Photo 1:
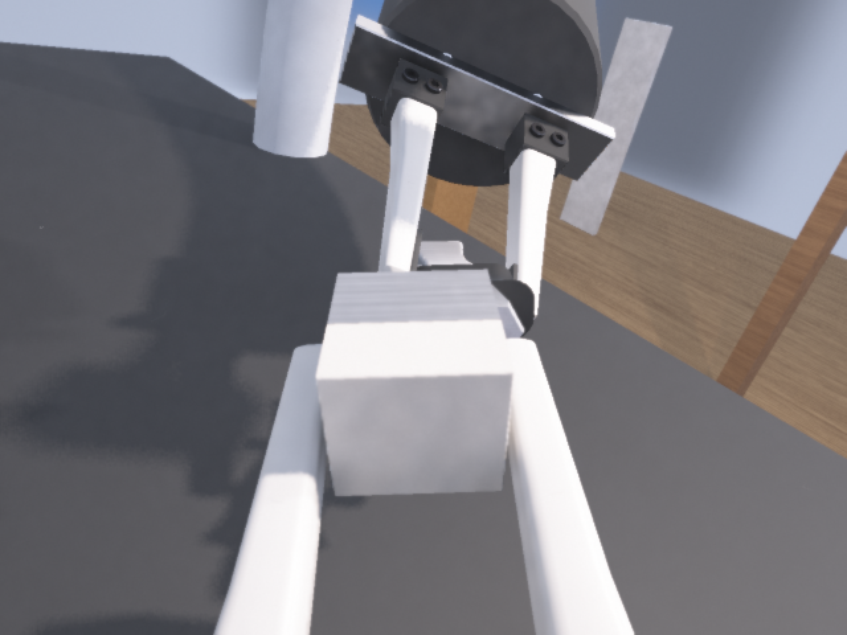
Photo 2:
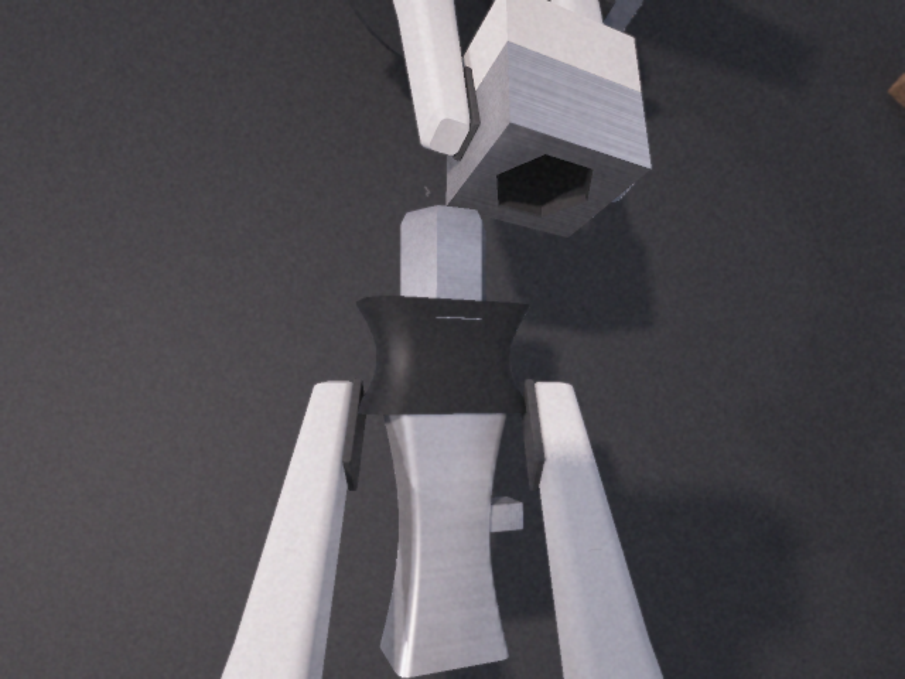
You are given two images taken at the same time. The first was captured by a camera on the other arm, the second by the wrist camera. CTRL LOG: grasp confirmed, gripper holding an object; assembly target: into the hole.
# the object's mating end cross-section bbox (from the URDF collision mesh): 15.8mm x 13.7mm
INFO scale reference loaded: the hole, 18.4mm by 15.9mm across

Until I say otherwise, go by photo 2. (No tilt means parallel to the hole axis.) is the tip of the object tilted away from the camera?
no

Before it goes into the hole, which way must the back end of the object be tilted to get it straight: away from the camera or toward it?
The back end must be tilted 16° toward the camera.

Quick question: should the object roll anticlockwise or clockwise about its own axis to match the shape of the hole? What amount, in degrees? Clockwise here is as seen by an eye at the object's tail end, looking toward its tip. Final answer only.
2° clockwise

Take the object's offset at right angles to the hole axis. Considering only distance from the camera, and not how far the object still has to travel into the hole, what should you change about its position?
Move it farther from the camera

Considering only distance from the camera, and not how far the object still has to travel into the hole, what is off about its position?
It is too close to the camera

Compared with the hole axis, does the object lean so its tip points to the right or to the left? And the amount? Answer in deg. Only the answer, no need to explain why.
1° right
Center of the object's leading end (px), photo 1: (491, 334)
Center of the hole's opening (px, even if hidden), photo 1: (414, 327)
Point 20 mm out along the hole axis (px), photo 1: (412, 277)
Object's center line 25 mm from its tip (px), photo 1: (465, 301)
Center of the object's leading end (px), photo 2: (444, 217)
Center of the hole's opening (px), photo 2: (543, 188)
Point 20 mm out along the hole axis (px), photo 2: (548, 289)
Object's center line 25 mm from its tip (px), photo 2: (444, 359)
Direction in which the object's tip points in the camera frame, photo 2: [0.00, -1.00, 0.08]
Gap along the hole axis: 0.64 cm
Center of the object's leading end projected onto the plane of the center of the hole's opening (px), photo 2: (445, 186)
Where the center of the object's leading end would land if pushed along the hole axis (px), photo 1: (495, 352)

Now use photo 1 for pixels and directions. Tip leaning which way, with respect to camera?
Toward the camera.

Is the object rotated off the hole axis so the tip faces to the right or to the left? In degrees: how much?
9° right

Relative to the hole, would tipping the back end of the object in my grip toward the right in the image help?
Yes
